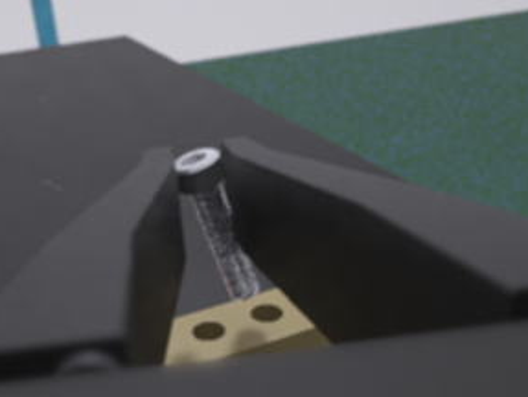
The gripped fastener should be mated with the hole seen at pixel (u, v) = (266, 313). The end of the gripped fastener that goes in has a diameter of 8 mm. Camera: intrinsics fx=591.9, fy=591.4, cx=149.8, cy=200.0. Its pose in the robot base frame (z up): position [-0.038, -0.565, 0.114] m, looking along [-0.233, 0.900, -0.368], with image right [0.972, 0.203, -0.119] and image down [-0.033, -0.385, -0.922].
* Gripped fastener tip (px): [244, 292]
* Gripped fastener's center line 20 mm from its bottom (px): [220, 228]
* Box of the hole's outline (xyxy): [249, 304, 283, 322]
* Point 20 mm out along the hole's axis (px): [263, 248]
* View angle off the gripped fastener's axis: 57°
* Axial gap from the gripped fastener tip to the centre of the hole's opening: 1.02 cm
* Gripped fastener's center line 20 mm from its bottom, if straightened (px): [240, 223]
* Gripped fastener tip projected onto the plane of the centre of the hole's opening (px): [247, 324]
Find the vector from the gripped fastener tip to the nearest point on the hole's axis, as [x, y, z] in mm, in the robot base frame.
[5.0, 5.8, 0.0]
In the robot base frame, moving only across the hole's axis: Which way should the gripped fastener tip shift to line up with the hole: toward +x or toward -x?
+x
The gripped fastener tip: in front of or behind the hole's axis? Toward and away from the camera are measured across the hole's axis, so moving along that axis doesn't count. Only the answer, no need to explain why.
In front
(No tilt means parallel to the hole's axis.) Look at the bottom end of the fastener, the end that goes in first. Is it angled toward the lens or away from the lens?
away
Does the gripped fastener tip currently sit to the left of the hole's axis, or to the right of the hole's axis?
Left
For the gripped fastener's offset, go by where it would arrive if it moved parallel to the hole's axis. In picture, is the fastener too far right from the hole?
No
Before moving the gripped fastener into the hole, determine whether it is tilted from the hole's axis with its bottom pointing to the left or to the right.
Right
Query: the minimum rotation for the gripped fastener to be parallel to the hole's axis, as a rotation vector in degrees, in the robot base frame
[-4, 14, 0]
